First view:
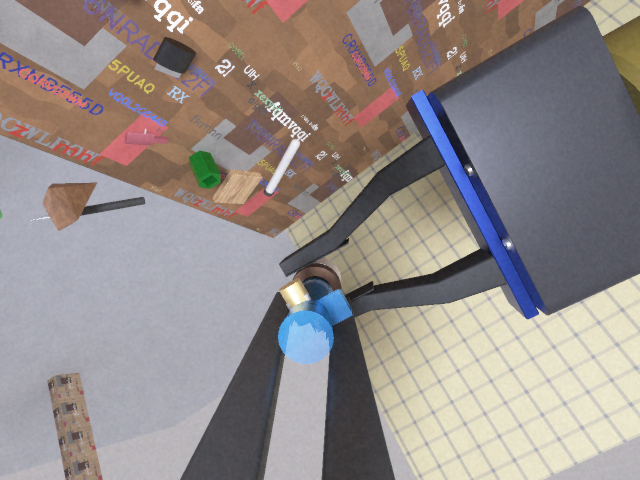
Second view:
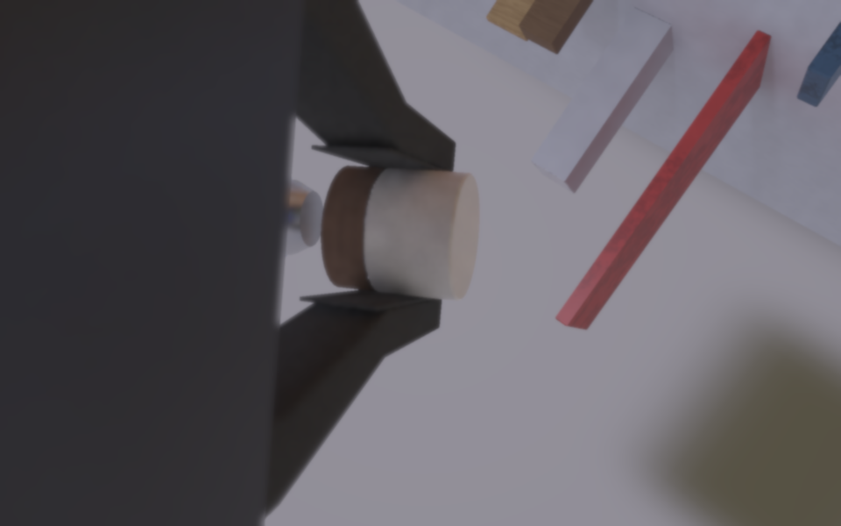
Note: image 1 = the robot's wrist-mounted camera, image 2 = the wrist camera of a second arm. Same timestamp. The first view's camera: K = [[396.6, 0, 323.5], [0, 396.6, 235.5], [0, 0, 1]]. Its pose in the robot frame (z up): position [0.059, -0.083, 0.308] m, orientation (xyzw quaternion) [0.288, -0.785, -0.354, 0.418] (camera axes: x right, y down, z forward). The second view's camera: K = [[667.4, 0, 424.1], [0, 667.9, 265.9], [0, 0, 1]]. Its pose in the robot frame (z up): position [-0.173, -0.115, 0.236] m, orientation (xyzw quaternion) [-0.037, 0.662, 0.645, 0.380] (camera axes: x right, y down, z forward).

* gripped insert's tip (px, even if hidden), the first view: [314, 294]
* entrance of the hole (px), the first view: [315, 292]
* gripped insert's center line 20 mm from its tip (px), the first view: [311, 308]
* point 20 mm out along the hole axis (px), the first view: [312, 305]
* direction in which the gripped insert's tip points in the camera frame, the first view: [0.04, -0.13, 0.99]
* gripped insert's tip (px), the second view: [312, 219]
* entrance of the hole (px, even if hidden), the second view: [346, 226]
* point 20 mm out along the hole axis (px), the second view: [255, 218]
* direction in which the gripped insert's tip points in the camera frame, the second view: [0.96, 0.09, -0.26]
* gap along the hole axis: 7 mm
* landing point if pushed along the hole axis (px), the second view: [345, 221]
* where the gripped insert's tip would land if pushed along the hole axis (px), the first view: [315, 289]
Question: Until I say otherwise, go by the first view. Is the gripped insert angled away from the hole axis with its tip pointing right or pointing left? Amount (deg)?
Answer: 0.4 degrees left
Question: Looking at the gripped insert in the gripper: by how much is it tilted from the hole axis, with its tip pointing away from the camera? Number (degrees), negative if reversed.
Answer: -0.2
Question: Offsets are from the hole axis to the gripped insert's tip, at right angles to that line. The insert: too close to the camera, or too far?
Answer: Too close
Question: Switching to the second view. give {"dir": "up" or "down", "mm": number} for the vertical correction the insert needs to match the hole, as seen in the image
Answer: {"dir": "down", "mm": 1}
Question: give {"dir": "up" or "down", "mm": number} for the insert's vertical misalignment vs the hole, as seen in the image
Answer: {"dir": "up", "mm": 1}
